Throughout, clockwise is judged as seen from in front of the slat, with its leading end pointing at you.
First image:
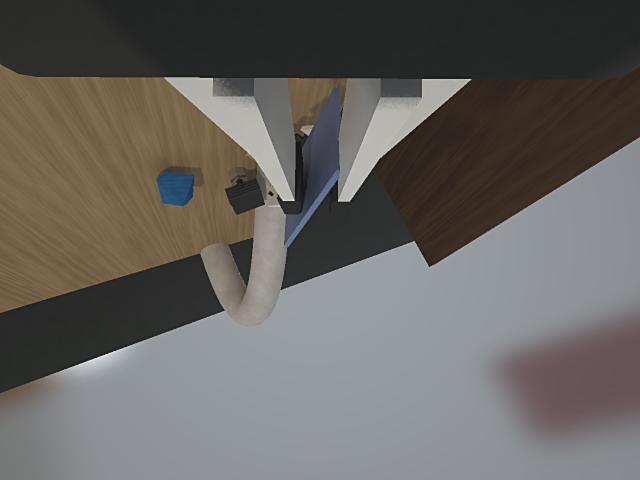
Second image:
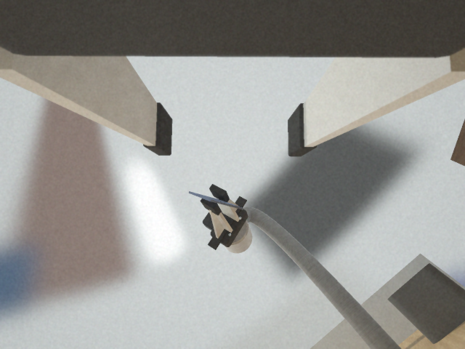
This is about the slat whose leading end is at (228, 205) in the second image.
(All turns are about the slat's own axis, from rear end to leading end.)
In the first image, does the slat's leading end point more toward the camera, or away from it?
away
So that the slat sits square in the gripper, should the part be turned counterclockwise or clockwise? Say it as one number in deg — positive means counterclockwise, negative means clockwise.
-23
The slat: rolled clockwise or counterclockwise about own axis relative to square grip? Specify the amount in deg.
counterclockwise, 23 deg
